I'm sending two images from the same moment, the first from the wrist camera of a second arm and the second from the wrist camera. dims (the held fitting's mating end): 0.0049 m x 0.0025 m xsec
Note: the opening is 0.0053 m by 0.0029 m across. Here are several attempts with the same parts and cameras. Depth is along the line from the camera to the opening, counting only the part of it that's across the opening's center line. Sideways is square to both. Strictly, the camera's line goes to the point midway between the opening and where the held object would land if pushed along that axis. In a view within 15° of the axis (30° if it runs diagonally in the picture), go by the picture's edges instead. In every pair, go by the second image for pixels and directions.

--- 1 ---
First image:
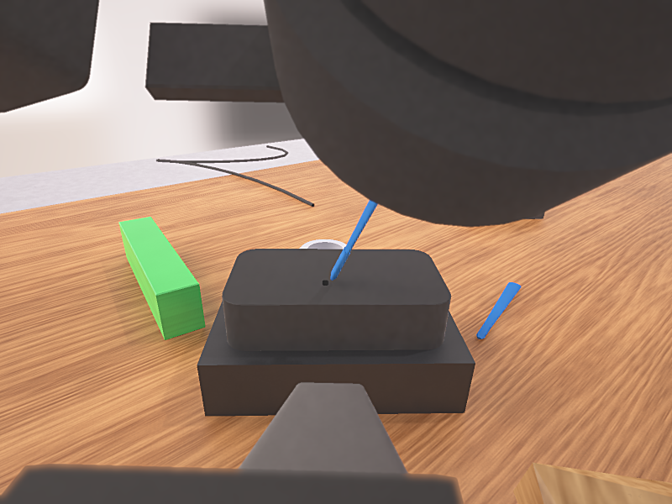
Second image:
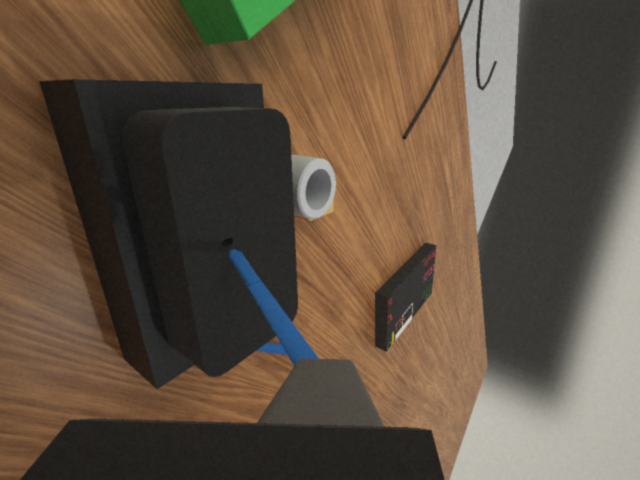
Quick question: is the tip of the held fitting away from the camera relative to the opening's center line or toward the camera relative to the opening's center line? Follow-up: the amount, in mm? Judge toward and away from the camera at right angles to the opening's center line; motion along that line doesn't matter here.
away, 1.9 mm

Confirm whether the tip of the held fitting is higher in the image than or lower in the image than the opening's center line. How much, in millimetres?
lower, 2.2 mm

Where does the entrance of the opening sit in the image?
(227, 242)

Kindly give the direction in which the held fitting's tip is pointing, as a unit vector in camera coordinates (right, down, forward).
[-0.57, -0.60, 0.55]

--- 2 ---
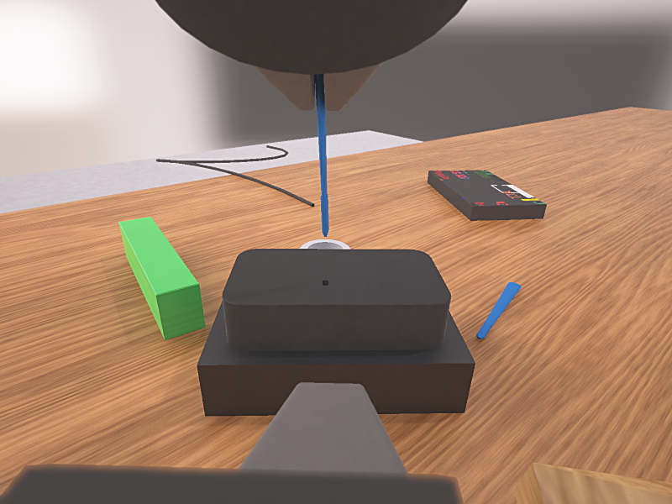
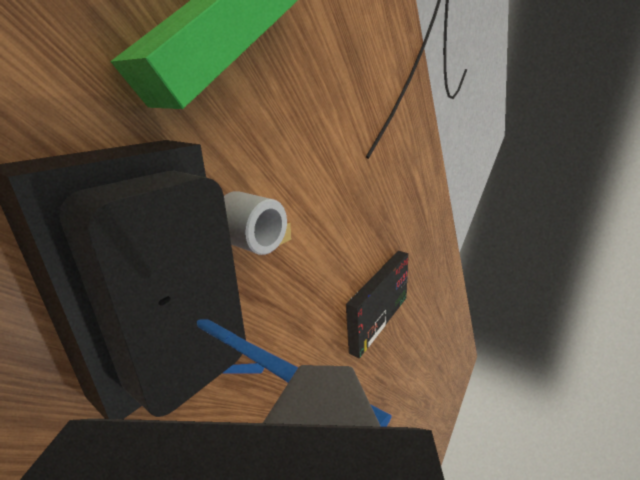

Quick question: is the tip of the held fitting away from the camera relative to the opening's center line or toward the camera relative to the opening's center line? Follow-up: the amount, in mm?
toward, 0.1 mm

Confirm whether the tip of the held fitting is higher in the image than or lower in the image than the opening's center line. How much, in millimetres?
0.0 mm

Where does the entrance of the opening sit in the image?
(164, 300)

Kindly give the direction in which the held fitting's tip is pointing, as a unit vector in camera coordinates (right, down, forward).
[-0.80, -0.20, 0.57]
